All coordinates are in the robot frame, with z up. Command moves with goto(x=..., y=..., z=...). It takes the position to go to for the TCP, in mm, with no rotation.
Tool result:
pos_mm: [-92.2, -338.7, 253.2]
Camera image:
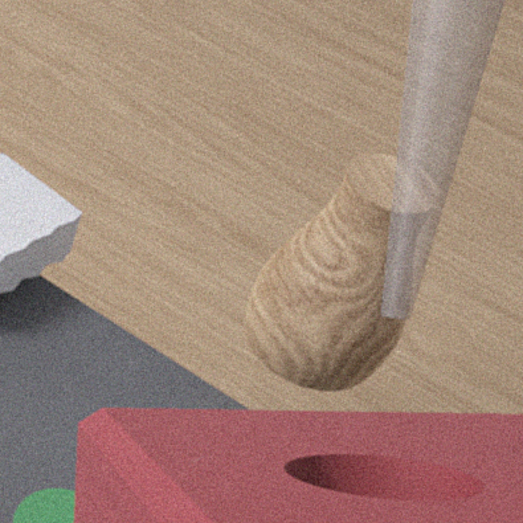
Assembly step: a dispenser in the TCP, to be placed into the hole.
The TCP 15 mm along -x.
goto(x=-107.2, y=-338.7, z=253.2)
